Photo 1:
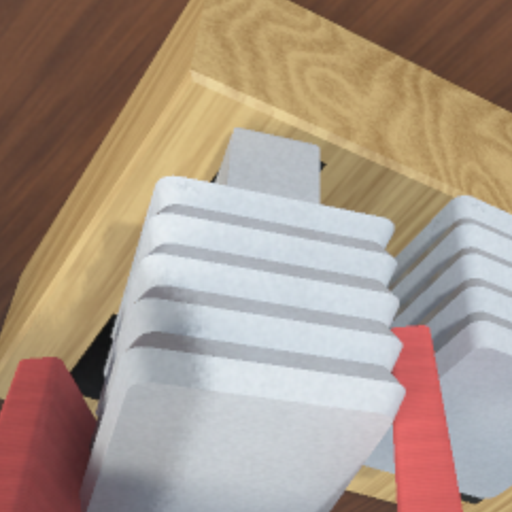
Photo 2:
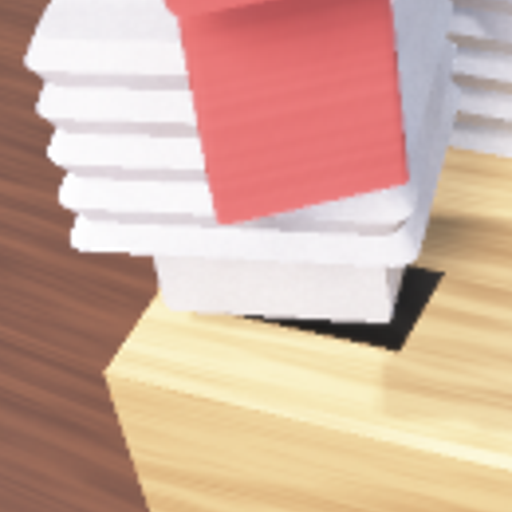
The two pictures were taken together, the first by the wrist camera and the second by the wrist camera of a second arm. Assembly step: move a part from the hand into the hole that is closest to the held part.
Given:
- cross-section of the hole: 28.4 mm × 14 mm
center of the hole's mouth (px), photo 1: (245, 201)
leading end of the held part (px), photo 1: (254, 192)
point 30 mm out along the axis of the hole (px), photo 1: (227, 359)
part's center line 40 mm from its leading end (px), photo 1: (234, 423)
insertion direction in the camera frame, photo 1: [-0.06, -0.64, 0.76]
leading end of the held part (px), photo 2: (290, 280)
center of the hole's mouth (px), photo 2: (315, 288)
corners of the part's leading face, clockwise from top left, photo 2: (198, 240), (406, 250), (387, 323), (172, 310)
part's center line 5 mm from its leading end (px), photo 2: (284, 249)
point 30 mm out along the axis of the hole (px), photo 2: (275, 95)
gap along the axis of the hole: 0.7 mm
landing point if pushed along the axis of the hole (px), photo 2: (290, 284)
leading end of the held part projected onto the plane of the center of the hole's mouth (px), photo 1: (254, 189)
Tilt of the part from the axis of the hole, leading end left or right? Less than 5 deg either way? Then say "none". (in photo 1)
none
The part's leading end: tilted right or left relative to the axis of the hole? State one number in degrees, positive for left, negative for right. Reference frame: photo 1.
+1
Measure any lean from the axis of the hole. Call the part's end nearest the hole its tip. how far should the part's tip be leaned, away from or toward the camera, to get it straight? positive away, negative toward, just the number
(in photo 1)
+2°
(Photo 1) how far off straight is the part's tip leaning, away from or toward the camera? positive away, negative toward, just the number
-2°
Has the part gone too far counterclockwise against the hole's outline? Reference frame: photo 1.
Yes
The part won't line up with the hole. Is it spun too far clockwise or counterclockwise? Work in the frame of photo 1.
It's spun 13° too far counterclockwise.
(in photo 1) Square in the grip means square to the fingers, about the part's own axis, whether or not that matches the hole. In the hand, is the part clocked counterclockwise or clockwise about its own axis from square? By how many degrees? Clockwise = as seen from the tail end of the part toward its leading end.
clockwise, 24 deg
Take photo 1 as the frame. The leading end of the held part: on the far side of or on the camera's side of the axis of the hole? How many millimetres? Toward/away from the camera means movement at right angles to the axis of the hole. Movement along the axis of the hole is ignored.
camera's side, 3.1 mm
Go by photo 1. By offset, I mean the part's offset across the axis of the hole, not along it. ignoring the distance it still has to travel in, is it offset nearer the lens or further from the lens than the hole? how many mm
nearer the lens, 3.1 mm
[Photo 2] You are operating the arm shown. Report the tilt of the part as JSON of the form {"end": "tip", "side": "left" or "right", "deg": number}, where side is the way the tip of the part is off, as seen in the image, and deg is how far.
{"end": "tip", "side": "left", "deg": 2}
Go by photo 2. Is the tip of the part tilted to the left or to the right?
The tip is tilted to the left.
